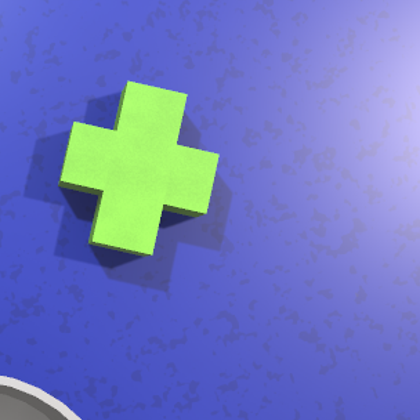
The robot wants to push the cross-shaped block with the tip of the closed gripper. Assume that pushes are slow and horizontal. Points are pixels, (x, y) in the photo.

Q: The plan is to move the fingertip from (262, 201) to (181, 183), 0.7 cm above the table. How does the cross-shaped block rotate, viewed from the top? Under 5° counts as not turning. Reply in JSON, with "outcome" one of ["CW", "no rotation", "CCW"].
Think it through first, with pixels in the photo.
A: In the photo, it goes mostly left.
The center of mass is at (136, 170).
The push's line passes through the center of mass.
Pushing left, through the center of mass, slides it with almost no turn.
Answer: {"outcome": "no rotation"}
